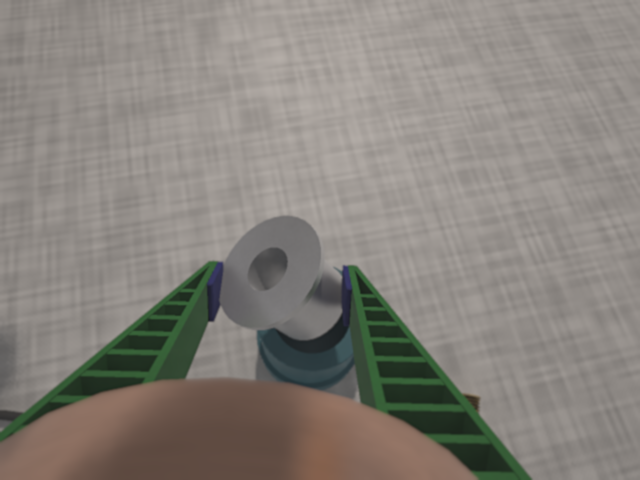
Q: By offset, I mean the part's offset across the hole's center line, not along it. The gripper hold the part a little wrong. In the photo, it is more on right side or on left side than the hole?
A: Left side
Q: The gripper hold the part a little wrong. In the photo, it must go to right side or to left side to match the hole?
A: Right side
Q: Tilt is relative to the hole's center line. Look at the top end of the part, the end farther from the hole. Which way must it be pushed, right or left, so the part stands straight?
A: Right
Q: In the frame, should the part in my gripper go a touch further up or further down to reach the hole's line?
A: down
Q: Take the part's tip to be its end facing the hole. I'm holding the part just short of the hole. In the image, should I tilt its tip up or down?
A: Up
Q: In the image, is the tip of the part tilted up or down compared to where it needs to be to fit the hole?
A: down
